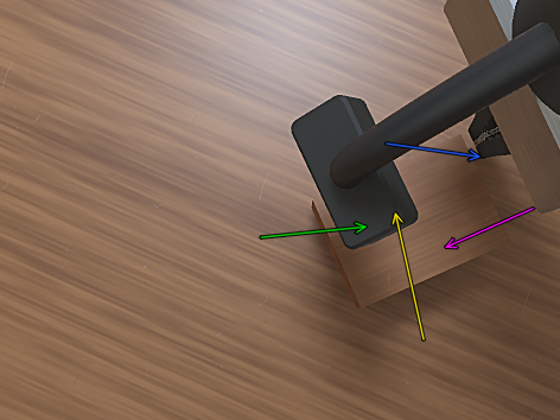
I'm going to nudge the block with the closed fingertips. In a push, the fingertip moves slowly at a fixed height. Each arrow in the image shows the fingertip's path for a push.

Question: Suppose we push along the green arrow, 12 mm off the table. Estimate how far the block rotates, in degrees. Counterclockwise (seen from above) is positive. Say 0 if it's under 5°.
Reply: 0
